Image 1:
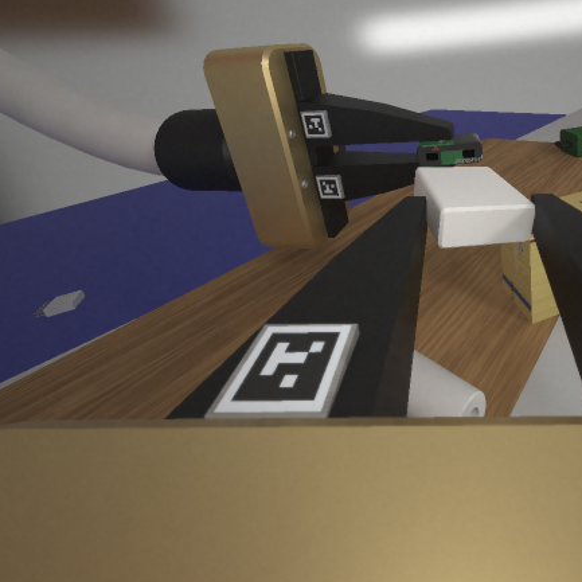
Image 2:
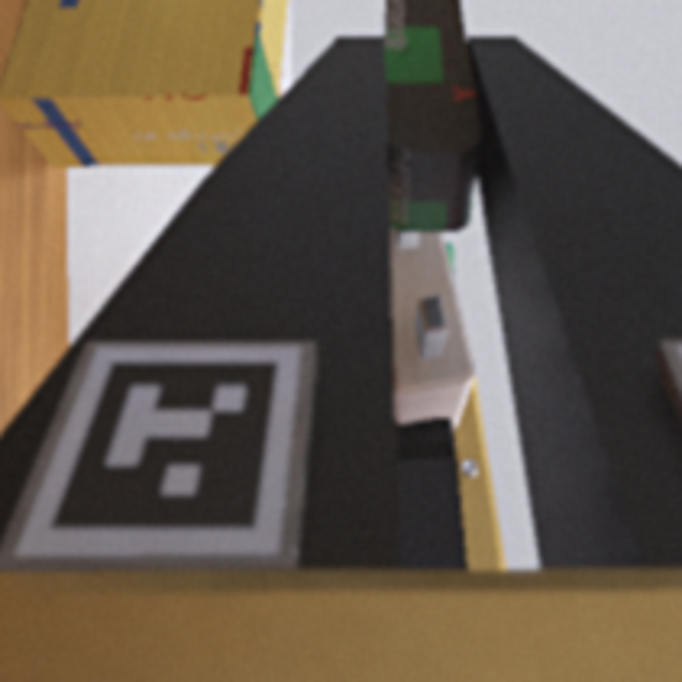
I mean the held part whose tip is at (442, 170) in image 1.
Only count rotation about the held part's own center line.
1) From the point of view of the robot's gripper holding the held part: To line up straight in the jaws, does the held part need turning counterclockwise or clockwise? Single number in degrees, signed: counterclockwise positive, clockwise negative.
7
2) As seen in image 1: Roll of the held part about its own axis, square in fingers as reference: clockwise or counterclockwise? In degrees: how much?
clockwise, 7°
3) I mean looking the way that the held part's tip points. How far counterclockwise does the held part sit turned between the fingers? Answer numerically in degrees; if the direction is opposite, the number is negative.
-7
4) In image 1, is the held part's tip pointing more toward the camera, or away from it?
away
